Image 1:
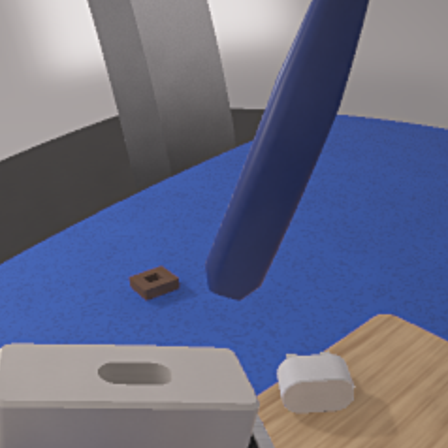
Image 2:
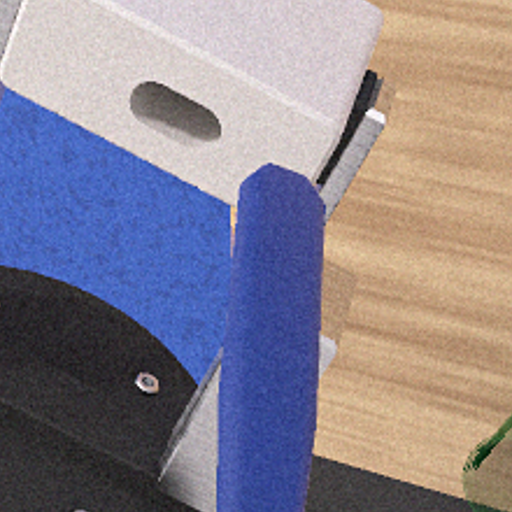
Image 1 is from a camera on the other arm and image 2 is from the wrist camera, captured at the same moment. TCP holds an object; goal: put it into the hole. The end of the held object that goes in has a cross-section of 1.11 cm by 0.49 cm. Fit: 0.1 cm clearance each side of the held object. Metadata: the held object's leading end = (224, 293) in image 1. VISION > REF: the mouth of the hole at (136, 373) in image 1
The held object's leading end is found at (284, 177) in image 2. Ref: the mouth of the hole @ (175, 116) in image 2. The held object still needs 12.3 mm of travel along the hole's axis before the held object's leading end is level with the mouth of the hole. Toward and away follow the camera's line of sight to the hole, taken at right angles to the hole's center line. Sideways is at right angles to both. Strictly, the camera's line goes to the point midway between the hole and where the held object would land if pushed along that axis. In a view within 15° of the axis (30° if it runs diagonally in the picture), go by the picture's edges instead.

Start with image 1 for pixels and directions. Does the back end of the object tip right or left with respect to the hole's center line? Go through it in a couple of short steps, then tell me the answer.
Leading end at (224, 293)
50 mm back along its center line: (333, 25)
If it were straight, that would be at (257, 3)
The difference has a component of 77.4 px right
At about 6.6 px/mm, that's 77.4 / 6.6 = 11.7 mm
Its back end leans asin(11.7 / 50) = 14° that way, so its leading end points left
So: right
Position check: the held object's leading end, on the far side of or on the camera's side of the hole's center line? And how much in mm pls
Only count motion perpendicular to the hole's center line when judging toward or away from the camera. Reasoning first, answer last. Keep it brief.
Image 1: leading end at (224, 293), hole at (136, 373)
Image 2: leading end at (284, 177), hole at (175, 116)
Let g be the gap along the axis, d the offset away from image 1's camera, and s the offset to the right in image 1
s ≈ 13.3 mm
In image 1 it looks 16.0 mm out along the axis: 0.84 g + 0.53 d - 0.05 s = 16.0
In image 2 it looks -0.6 mm out along the axis: 0.54 g - 0.82 d + 0.17 s = -0.6
Solving: g = 12.5 mm, d = 11.7 mm
So: far side, 11.7 mm
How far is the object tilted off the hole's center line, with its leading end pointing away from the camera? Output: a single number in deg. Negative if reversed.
1
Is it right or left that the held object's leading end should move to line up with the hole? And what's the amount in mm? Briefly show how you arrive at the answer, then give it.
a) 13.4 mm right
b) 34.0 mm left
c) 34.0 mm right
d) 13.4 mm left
Leading end at (224, 293), hole at (136, 373)
Gap along the axis ≈ 12.3 mm
Pushed straight in, it lands at (214, 353)
Its miss has a component of 74.0 px right
Scale that way ≈ 5.54 px/mm
Offset = 74.0 / 5.54 = 13.4 mm
So: d
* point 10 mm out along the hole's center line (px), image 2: (153, 153)
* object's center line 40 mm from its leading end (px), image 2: (266, 426)
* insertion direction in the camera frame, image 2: [0.24, -0.63, 0.74]
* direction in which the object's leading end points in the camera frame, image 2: [0.06, -0.76, 0.64]
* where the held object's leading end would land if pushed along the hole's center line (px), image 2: (304, 129)
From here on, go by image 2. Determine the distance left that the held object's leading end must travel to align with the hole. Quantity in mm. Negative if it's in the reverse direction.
16.0
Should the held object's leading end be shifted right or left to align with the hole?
left
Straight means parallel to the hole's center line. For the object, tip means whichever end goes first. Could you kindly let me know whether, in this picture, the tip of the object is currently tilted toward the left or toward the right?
The tip is tilted toward the left.
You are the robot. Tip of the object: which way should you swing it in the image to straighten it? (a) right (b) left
a
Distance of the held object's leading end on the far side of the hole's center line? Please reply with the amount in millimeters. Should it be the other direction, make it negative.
-7.4
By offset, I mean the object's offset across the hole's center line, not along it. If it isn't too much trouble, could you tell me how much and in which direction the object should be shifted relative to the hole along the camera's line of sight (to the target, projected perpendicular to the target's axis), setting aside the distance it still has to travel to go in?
7.4 mm away from the camera
